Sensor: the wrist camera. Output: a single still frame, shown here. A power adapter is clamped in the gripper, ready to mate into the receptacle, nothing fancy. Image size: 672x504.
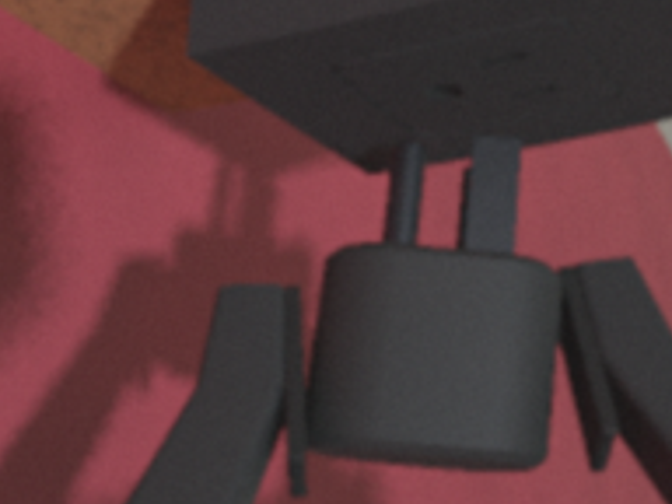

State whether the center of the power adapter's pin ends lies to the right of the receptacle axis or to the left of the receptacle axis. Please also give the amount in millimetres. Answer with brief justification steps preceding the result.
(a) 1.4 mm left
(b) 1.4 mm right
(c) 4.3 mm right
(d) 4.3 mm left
Tip at [453, 150], receptacle at [482, 84]
Gap along the axis ≈ 8.8 mm
Pushed straight in, it lands at [452, 91]
Its miss has a component of 30.9 px left
Scale that way ≈ 7.27 px/mm
Offset = 30.9 / 7.27 = 4.3 mm
=> d
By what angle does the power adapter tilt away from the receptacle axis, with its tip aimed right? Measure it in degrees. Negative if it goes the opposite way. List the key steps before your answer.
Tip at [453, 150]
30 mm back along its center line: [431, 368]
If it were straight, that would be at [456, 369]
The difference has a component of 24.7 px left
At about 8.03 px/mm, that's 24.7 / 8.03 = 3.1 mm
Its back end leans asin(3.1 / 30) = 6° that way, so its tip points right
=> 6
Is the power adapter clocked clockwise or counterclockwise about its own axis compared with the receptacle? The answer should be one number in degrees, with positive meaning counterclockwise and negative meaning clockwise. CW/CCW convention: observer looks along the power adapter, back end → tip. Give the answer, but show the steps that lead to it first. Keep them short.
Across its tip, its midline runs from [393, 144] to [513, 155]
Matched to the receptacle, that would run from [398, 154] to [510, 144]
So it's rolled about 29° clockwise
=> -29
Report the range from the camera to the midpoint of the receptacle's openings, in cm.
15.2 cm
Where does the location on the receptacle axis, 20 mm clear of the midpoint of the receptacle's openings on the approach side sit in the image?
[487, 224]
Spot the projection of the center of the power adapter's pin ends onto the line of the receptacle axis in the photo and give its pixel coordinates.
[485, 144]
